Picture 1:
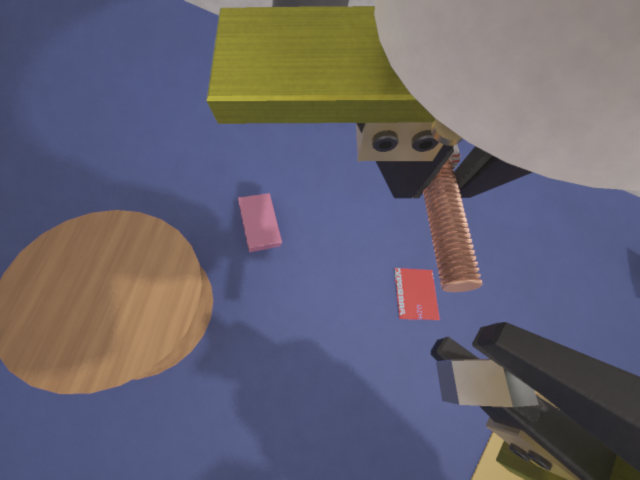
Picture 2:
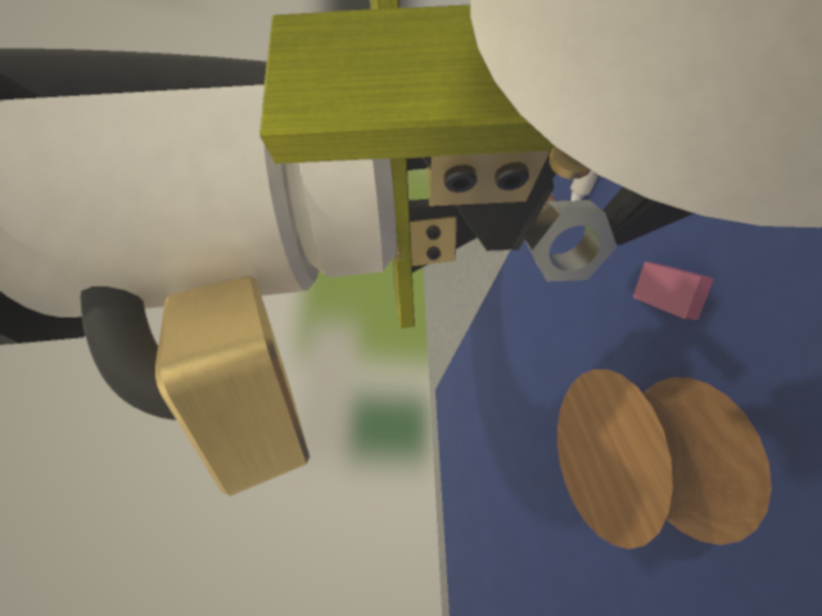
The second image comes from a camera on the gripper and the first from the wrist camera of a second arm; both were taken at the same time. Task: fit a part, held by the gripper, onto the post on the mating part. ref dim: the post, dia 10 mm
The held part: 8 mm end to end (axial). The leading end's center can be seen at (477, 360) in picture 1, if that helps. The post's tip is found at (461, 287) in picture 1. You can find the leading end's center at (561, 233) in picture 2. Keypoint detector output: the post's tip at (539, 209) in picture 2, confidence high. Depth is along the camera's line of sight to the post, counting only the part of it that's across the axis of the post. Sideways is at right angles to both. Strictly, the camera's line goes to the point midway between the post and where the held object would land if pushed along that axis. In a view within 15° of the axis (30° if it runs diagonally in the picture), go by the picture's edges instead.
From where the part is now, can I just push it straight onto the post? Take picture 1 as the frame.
Yes. It's lined up and straight, so slide it straight on.
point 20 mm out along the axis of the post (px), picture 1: (480, 374)
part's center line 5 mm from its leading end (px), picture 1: (483, 384)
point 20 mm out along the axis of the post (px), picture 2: (564, 239)
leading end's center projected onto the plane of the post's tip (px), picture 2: (539, 208)
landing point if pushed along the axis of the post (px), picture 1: (462, 287)
